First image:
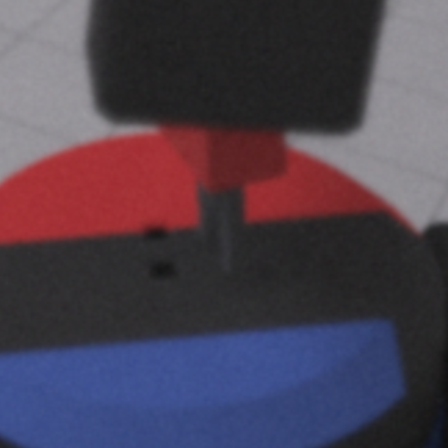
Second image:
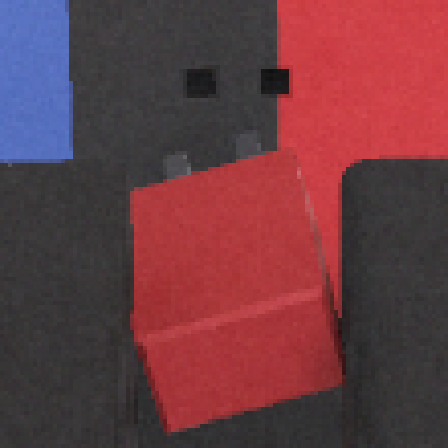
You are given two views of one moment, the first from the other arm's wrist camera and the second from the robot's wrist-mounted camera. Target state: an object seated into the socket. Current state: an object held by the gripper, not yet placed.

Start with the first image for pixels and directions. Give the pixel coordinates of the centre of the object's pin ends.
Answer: [222, 252]
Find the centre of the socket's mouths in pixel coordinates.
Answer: [160, 249]
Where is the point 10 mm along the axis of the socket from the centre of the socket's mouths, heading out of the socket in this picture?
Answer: [153, 95]
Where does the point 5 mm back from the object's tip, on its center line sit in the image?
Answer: [219, 173]
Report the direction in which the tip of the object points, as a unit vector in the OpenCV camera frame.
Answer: [0.06, 0.94, 0.35]
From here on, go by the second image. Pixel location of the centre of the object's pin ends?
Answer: [212, 153]
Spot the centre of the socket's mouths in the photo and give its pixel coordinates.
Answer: [237, 85]
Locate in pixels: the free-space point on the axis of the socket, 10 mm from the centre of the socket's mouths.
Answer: [239, 175]
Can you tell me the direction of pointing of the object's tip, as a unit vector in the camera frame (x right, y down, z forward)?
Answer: [-0.02, -0.24, 0.97]
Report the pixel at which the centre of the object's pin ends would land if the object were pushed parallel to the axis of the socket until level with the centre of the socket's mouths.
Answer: [212, 151]
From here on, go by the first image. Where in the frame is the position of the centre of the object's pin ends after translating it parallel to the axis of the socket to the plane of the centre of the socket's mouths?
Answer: [222, 256]
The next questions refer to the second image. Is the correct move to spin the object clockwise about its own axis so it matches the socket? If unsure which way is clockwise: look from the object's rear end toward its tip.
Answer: Yes
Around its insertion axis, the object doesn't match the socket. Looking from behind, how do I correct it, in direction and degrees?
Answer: Clockwise by 15°
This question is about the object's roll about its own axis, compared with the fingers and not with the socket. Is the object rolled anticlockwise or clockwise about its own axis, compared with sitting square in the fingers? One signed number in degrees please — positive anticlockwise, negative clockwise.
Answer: +15
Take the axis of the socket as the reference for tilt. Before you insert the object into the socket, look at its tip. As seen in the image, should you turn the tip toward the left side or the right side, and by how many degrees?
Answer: The right side, 4 degrees
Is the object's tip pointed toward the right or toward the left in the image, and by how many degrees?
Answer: Toward the left, 4°
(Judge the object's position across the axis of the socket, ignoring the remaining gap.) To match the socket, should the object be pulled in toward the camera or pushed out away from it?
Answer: Pulled in
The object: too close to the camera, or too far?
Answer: Too far
